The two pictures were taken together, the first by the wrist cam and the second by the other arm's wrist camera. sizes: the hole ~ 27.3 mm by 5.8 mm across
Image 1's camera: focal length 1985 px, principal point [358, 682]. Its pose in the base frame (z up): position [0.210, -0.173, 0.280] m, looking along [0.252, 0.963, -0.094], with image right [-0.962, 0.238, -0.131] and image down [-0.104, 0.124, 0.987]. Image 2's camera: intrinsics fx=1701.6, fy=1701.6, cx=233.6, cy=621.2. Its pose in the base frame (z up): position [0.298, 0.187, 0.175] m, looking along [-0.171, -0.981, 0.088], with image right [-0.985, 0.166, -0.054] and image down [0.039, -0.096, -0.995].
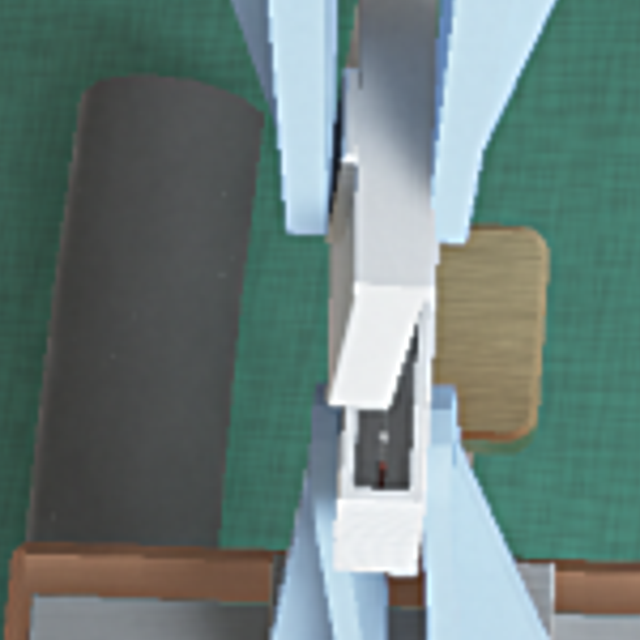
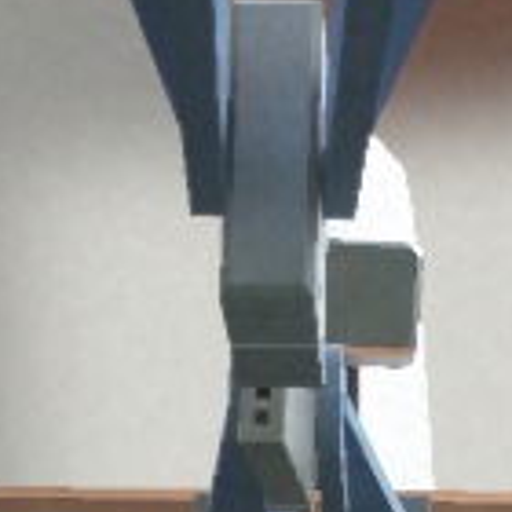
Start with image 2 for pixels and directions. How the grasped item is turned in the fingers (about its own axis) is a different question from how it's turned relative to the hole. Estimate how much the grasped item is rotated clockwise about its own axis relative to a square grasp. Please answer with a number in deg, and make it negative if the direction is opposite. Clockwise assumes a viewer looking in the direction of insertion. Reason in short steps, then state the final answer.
Across its leading end, its midline runs from [244, 332] to [290, 332]
Square in the fingers, that would run from [244, 333] to [290, 331]
So it's rolled about 2° counterclockwise
Final answer: -2
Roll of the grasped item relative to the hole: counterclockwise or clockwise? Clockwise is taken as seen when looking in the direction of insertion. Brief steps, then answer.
Across its leading end, its midline runs from [244, 332] to [290, 332]
Matched to the hole, that would run from [244, 333] to [290, 331]
So it's rolled about 2° counterclockwise
Final answer: Counterclockwise
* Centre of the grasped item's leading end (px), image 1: [360, 267]
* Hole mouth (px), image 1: [388, 361]
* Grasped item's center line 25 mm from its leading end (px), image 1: [395, 125]
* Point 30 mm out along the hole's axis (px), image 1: [398, 224]
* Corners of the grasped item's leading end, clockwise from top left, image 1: [333, 129], [393, 133], [388, 409], [326, 405]
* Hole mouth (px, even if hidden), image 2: [284, 254]
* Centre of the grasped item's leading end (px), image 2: [267, 332]
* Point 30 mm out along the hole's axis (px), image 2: [297, 361]
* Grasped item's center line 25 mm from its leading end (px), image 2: [296, 408]
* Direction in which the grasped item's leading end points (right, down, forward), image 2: [-0.17, -0.23, -0.96]
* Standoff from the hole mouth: 21.5 mm
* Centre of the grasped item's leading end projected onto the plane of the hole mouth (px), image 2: [255, 253]
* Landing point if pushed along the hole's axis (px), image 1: [356, 361]
